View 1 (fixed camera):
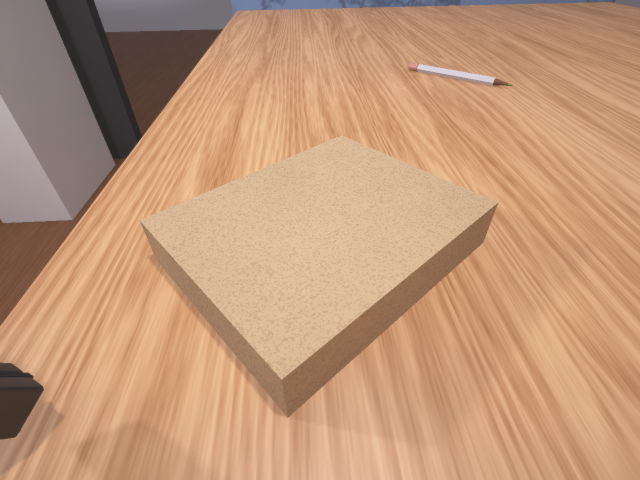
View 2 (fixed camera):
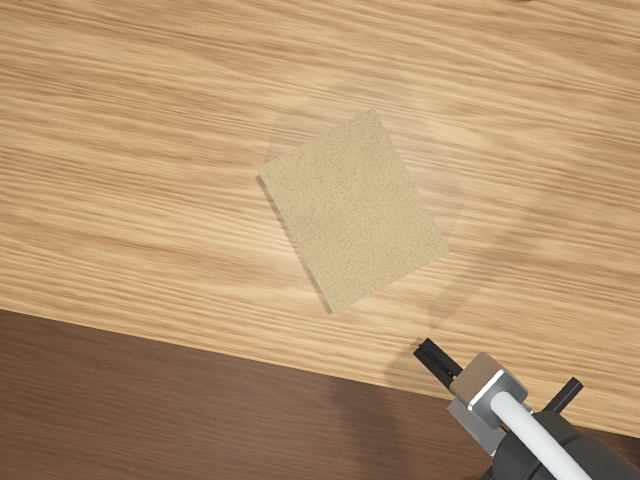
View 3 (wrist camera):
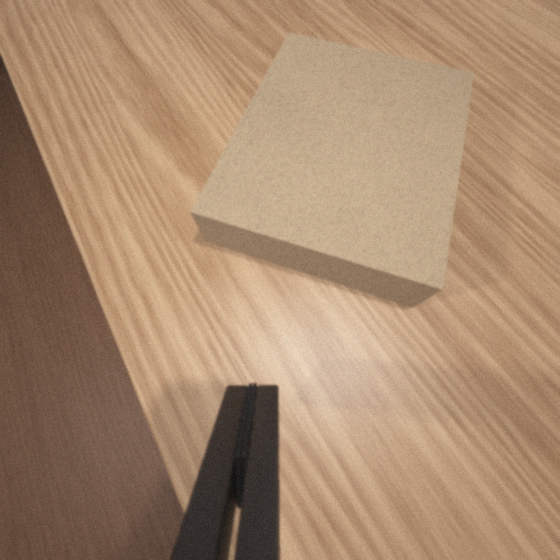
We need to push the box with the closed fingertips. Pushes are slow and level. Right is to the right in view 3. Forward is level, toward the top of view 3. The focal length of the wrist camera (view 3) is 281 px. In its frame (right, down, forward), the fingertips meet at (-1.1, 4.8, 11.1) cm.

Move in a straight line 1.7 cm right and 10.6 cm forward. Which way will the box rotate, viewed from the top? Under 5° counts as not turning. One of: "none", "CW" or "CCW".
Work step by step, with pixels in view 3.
The push goes from (253, 401) to (291, 185).
In view 3, it goes mostly up.
The center of mass is at (343, 154). Projected to the push's height, it's at (345, 147).
The push's line passes left of the center of mass.
Pushing up, left of the center of mass, turns it clockwise.
Answer: CW
